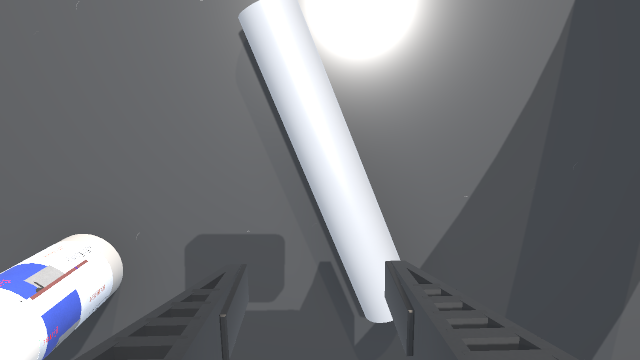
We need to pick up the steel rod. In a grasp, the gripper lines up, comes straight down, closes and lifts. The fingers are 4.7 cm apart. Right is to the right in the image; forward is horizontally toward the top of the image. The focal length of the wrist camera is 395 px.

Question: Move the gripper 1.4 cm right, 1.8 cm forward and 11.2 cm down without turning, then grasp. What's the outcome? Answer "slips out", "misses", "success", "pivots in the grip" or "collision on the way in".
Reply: slips out

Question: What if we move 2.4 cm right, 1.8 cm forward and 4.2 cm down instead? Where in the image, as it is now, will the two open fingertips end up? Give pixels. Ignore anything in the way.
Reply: (317, 201) and (423, 199)

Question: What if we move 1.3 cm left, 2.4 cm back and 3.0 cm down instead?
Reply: (231, 304) and (341, 301)

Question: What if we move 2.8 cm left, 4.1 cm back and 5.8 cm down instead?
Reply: (214, 307) and (307, 304)
